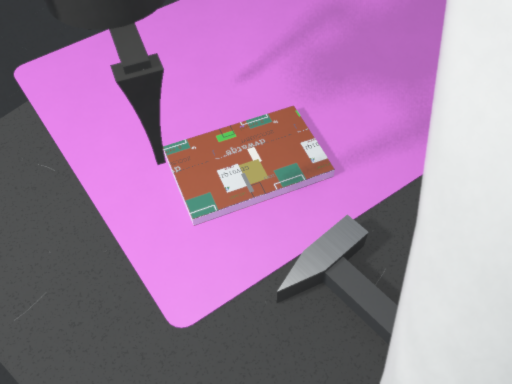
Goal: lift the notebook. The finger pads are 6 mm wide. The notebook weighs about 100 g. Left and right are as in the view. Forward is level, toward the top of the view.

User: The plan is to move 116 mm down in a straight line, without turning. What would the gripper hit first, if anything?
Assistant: The table
